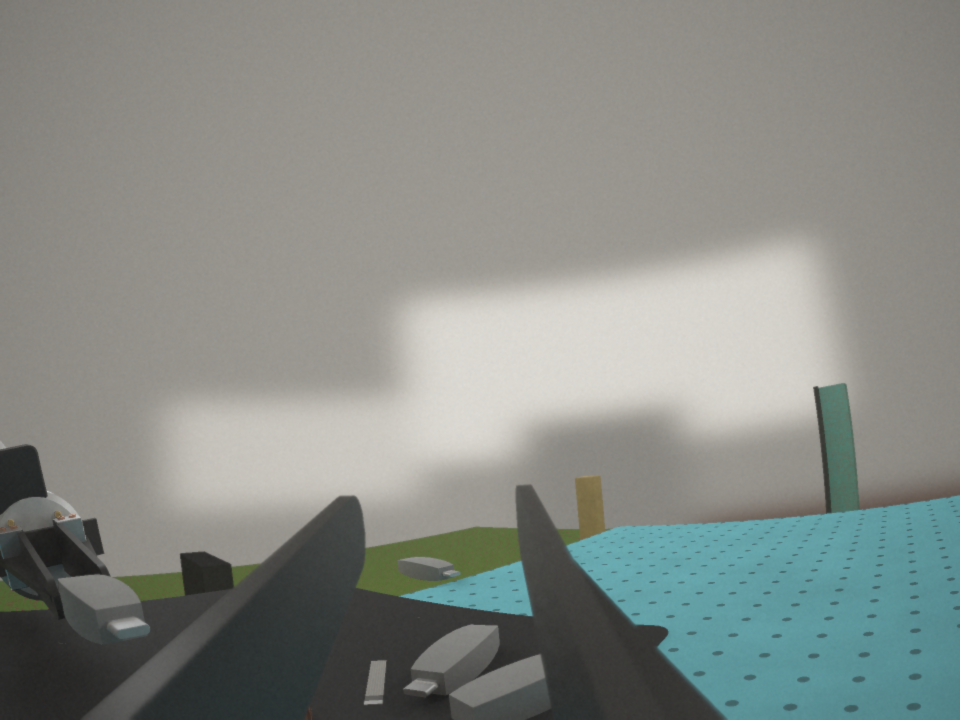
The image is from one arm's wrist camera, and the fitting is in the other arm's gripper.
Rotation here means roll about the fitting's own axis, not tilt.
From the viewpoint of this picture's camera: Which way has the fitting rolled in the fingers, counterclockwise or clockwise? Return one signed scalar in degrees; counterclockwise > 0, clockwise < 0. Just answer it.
-7
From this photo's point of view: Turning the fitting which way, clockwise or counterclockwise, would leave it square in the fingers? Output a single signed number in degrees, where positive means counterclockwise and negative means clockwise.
+7
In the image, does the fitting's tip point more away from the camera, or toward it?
toward
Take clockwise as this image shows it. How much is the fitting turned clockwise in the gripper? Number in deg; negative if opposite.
+7
